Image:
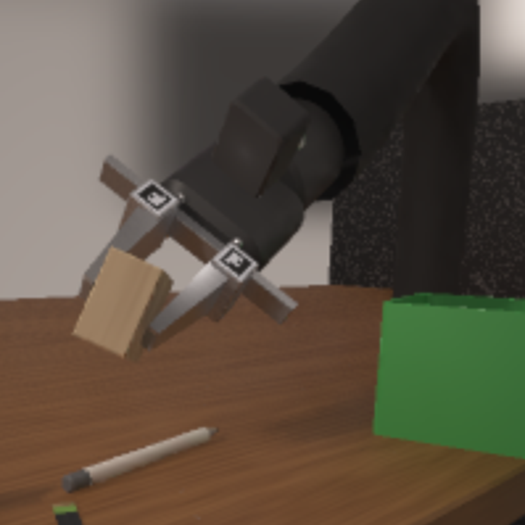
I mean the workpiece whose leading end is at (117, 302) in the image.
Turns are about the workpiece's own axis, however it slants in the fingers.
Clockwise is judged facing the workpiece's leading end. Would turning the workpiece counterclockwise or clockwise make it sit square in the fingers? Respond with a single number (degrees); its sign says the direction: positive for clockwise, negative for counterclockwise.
14
